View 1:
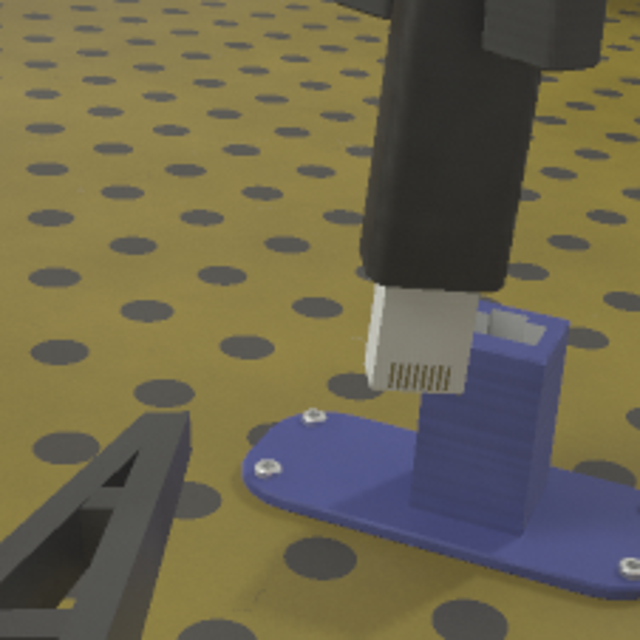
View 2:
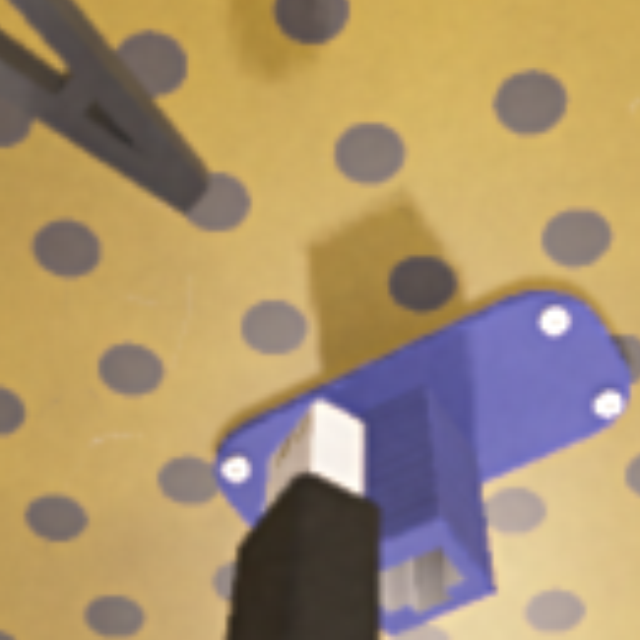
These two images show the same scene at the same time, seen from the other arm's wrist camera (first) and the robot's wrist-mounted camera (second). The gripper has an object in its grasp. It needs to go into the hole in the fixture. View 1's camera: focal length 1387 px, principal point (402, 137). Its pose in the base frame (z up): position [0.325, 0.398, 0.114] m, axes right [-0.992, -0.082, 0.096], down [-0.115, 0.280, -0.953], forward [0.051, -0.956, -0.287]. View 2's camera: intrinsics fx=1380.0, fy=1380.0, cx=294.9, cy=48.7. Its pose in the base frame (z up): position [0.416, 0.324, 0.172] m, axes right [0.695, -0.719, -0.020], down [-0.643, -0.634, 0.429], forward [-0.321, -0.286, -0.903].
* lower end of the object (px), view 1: (412, 380)
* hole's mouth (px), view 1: (501, 327)
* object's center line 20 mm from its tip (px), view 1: (436, 233)
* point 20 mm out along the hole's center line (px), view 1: (517, 198)
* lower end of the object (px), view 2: (315, 439)
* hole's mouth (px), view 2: (413, 580)
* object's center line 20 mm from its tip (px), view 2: (306, 561)
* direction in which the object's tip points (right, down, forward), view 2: [0.06, -0.44, 0.89]
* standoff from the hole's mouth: 4.8 mm
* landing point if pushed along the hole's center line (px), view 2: (315, 414)
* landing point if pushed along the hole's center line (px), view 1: (409, 414)

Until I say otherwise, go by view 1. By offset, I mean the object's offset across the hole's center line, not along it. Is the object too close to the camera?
Yes.

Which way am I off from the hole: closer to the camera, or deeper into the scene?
Closer to the camera.

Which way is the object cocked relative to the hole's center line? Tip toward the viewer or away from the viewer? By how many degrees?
1° away

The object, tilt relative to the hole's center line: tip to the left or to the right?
left

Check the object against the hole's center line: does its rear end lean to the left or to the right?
right

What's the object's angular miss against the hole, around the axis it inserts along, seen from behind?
28 degrees counterclockwise

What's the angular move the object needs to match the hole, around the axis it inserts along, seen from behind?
28 degrees clockwise
